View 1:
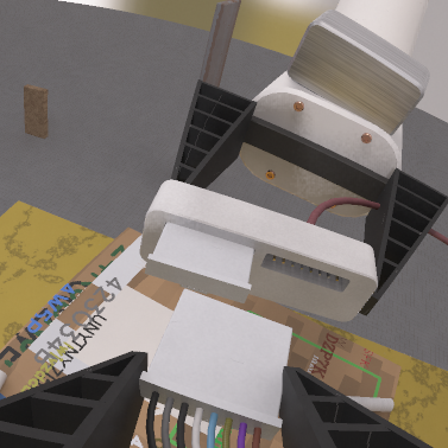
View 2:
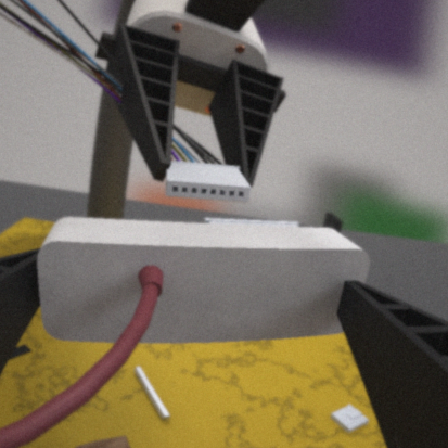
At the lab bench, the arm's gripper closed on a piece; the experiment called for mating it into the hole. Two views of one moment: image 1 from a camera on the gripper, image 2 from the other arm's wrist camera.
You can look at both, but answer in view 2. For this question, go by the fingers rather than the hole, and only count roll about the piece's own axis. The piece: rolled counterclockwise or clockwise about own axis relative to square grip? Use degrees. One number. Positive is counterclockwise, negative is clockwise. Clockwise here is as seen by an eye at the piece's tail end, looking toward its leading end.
-11
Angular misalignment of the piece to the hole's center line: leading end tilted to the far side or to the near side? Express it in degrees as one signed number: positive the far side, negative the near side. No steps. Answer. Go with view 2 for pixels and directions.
1
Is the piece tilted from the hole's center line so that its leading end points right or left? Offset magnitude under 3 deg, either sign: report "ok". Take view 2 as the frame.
left
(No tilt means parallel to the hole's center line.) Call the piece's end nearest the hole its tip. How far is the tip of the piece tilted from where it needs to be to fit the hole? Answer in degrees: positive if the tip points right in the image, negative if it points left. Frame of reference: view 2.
-6°
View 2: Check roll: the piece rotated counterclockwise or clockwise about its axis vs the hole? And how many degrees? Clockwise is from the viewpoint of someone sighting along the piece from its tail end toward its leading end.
0 deg
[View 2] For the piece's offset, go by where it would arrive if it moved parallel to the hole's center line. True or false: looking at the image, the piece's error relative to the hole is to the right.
True
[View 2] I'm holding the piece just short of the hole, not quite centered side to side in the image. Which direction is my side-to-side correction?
Leftward.
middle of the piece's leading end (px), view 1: [236, 315]
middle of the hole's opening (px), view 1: [306, 273]
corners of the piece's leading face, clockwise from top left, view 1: [184, 287], [293, 327], [285, 341], [179, 303]
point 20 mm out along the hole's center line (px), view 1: [303, 323]
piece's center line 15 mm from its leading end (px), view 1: [221, 364]
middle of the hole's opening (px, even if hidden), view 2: [147, 247]
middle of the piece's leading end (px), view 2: [208, 191]
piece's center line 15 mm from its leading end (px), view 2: [204, 179]
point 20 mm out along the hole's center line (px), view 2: [144, 221]
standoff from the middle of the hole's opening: 30 mm
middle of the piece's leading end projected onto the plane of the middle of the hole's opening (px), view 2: [231, 221]
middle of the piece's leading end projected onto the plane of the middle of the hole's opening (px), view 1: [251, 235]
